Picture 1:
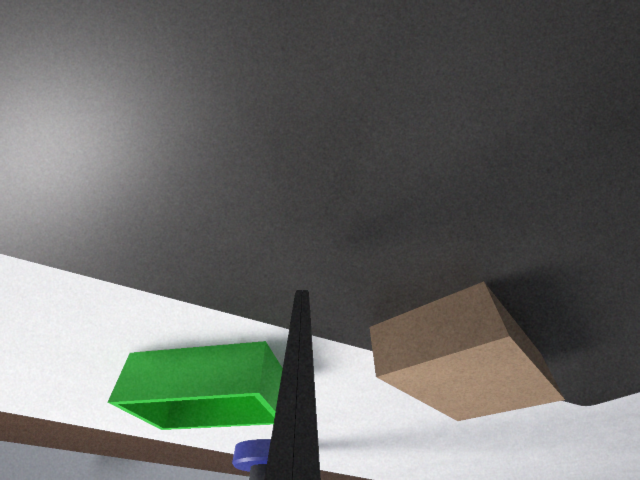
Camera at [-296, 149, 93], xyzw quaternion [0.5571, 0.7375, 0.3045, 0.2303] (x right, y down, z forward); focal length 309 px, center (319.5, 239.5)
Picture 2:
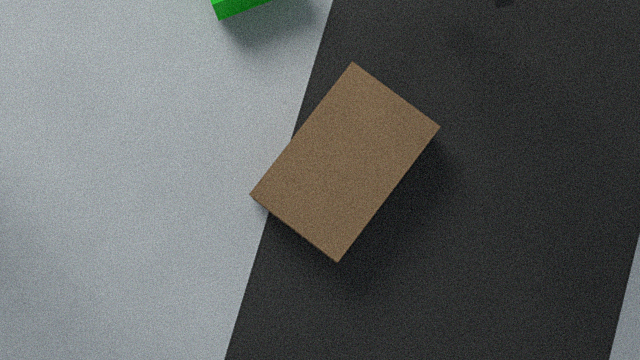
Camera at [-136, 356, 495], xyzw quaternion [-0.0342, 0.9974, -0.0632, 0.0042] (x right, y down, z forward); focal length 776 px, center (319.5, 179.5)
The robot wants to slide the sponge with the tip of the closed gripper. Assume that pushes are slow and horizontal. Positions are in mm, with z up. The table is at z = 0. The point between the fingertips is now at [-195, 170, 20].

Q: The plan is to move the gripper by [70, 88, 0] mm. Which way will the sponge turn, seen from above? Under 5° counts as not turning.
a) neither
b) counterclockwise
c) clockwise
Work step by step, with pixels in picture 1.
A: The push goes from [302, 292] to [416, 380].
In picture 1, it goes mostly right.
The center of mass is at [468, 363]. Projected to the push's height, it's at [471, 372].
The push's line passes below the center of mass.
Pushing right, below the center of mass, turns it counterclockwise.
Answer: b

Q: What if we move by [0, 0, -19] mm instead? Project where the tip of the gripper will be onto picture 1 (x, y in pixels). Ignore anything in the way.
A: [304, 257]

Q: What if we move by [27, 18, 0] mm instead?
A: [325, 331]

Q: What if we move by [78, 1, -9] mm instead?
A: [274, 354]

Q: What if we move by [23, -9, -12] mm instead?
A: [273, 296]
